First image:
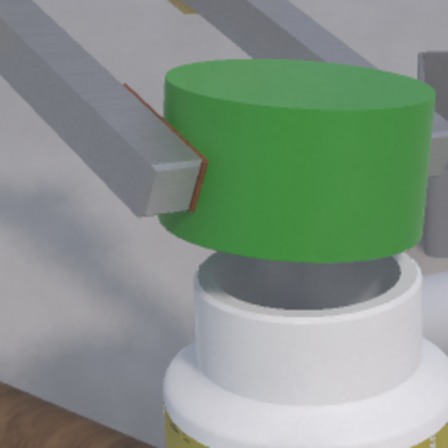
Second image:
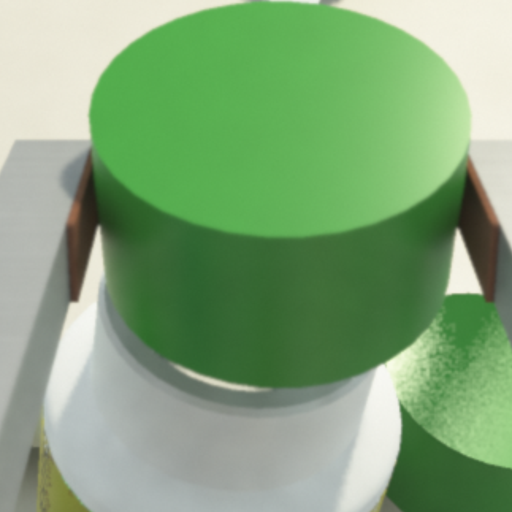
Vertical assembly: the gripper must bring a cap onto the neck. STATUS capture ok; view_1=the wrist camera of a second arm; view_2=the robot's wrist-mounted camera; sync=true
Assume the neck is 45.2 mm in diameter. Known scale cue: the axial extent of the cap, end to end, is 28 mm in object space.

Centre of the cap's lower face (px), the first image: (289, 224)
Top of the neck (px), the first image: (306, 271)
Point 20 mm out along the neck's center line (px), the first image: (304, 176)
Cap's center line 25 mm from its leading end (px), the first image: (298, 98)
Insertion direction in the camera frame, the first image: [0.06, 0.94, 0.35]
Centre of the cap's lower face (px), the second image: (276, 254)
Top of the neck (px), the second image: (244, 297)
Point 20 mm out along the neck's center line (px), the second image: (263, 200)
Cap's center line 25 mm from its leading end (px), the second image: (279, 123)
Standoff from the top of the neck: 10.7 mm
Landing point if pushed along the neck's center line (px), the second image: (265, 304)
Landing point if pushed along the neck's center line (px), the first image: (290, 274)
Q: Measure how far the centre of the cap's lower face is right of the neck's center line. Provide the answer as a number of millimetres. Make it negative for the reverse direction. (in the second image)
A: 3.4
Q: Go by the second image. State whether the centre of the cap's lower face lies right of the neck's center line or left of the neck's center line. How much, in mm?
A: Right, 3.4 mm
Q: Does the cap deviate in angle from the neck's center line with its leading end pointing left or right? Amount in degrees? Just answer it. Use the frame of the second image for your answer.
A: Right, 8°
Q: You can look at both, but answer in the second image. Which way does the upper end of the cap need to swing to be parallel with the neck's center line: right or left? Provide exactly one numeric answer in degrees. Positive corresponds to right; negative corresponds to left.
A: 8
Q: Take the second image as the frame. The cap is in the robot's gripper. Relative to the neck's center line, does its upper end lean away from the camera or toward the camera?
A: Toward
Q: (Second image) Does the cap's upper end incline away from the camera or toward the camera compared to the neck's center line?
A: Toward
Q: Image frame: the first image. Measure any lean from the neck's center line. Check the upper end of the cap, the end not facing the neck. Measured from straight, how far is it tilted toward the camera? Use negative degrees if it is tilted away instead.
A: -6°
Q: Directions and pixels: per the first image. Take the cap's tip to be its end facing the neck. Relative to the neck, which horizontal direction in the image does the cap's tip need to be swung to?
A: Right
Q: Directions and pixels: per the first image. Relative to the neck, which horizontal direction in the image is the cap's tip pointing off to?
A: Left
